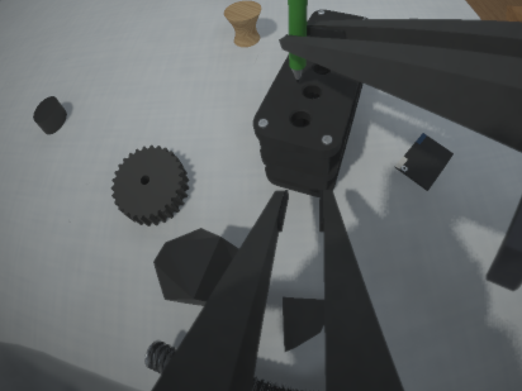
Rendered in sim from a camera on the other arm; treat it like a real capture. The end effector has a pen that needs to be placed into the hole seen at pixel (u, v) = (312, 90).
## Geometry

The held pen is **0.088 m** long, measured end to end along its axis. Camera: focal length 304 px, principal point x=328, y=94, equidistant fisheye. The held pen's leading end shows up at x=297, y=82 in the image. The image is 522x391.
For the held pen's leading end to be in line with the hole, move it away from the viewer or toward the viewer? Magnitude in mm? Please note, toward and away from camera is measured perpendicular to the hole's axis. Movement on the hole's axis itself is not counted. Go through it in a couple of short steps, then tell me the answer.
Leading end at x=297, y=82, hole at x=312, y=90
Gap along the axis ≈ 1.9 mm
Pushed straight in, it lands at x=297, y=85
Its miss has a component of 5.8 px away from the viewer
Scale that way ≈ 1.56 px/mm
Offset = 5.8 / 1.56 = 3.7 mm
Final answer: Toward, 3.7 mm
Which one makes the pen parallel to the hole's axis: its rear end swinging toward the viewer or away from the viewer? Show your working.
Leading end at x=297, y=82
30 mm back along its center line: x=297, y=32
If it were straight, that would be at x=295, y=29
The difference has a component of 2.2 px toward the viewer
At about 1.46 px/mm, that's 2.2 / 1.46 = 1.5 mm
Its rear end leans asin(1.5 / 30) = 3° that way, so its leading end points away from the viewer
Final answer: Away
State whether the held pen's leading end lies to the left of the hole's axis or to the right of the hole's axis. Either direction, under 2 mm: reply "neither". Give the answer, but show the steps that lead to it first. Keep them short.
Leading end at x=297, y=82, hole at x=312, y=90
Gap along the axis ≈ 1.9 mm
Pushed straight in, it lands at x=297, y=85
Its miss has a component of 14.3 px to the left
Scale that way ≈ 2.14 px/mm
Offset = 14.3 / 2.14 = 6.7 mm
Final answer: Left
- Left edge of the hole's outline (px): x=302, y=90
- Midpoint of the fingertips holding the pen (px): x=294, y=34
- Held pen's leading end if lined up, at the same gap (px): x=312, y=87
